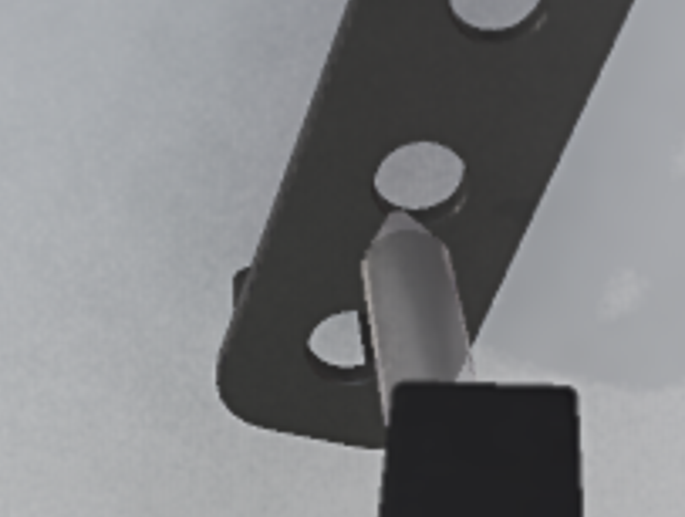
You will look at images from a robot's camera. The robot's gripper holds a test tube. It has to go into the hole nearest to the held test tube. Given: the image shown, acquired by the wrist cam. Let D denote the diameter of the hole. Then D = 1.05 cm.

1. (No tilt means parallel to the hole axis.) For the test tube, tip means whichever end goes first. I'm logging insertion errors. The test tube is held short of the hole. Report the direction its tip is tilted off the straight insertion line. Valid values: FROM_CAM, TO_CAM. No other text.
TO_CAM

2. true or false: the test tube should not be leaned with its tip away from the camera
false

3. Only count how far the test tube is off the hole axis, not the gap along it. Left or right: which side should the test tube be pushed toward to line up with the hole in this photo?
right

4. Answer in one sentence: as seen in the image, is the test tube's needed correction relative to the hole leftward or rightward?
Its needed correction is rightward.

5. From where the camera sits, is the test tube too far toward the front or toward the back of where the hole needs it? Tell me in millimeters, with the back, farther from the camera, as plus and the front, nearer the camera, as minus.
-0.8 mm
